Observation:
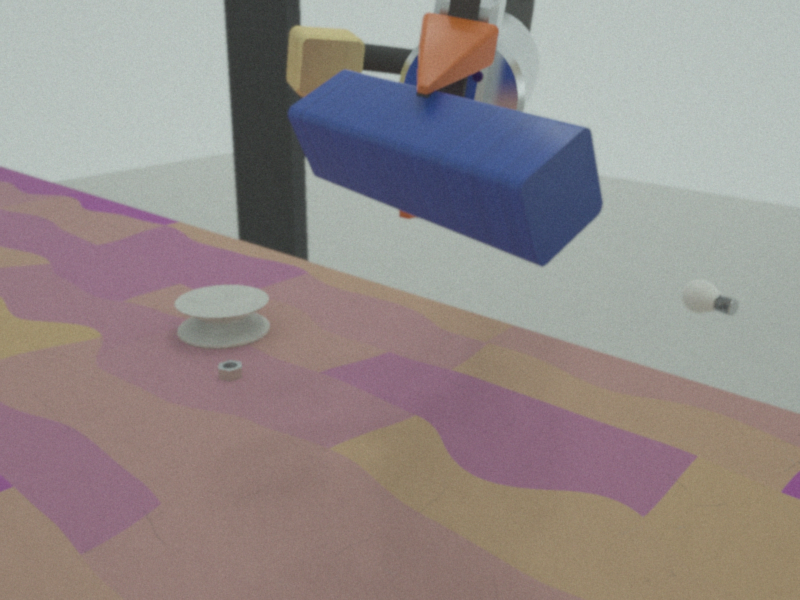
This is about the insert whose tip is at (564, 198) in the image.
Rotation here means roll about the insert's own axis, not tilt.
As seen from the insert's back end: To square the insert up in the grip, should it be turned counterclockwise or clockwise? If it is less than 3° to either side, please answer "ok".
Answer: Counterclockwise

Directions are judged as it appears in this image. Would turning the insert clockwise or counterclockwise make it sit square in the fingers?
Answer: Clockwise

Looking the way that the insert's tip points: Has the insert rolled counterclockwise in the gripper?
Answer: No
